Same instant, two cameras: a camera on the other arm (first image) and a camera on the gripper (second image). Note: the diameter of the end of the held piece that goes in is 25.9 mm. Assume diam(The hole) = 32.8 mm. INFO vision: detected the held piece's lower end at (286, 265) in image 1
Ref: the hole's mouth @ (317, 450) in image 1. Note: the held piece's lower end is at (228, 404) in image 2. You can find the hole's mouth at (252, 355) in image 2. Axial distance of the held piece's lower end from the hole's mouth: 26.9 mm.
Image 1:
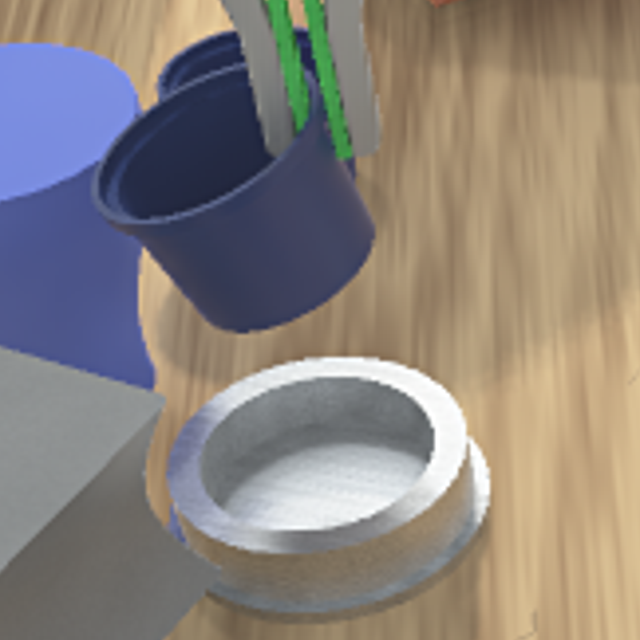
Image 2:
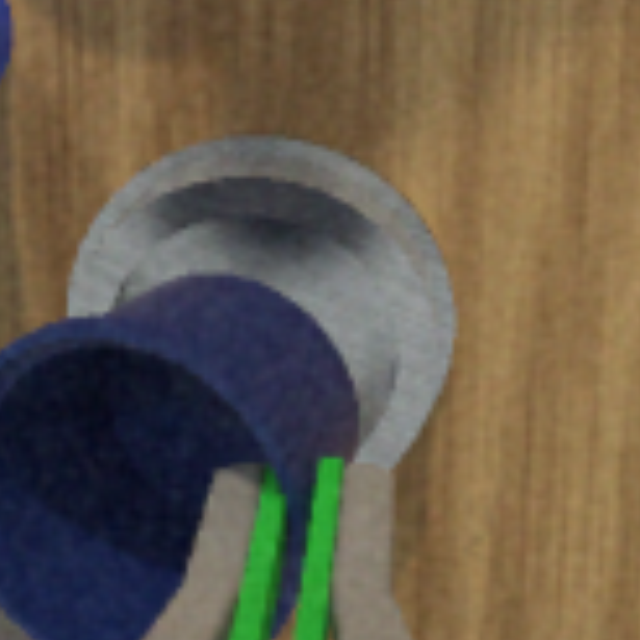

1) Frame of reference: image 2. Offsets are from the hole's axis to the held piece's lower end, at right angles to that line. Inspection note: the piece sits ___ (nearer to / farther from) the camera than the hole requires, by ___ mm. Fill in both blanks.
Nearer to, 6.7 mm
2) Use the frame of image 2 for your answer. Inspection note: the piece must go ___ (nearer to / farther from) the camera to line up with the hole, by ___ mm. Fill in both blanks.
Farther from, 6.7 mm
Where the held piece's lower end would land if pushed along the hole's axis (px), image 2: (259, 299)
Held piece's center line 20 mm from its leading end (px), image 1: (208, 145)
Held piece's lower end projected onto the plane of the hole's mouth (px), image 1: (325, 419)
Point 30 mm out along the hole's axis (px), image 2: (215, 486)
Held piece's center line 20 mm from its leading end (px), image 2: (123, 507)
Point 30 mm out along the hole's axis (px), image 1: (272, 277)
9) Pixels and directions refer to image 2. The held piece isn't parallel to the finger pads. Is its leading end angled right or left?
Right
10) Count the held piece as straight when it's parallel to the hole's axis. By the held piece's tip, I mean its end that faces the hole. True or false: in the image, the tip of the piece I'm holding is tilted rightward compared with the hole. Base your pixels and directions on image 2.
True
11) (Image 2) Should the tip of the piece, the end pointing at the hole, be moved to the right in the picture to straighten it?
No
